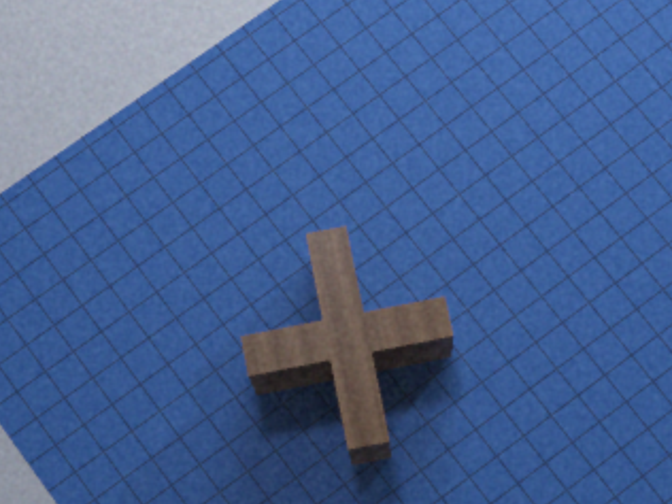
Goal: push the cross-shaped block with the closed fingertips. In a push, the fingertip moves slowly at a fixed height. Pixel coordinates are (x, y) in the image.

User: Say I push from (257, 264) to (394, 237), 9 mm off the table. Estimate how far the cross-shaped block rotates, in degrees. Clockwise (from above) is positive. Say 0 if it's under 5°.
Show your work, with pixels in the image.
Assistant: In the image, it goes mostly right.
The center of mass is at (348, 346). Projected to the push's height, it's at (349, 351).
The push's line passes above the center of mass.
Pushing right, above the center of mass, turns it clockwise.
Answer: 43
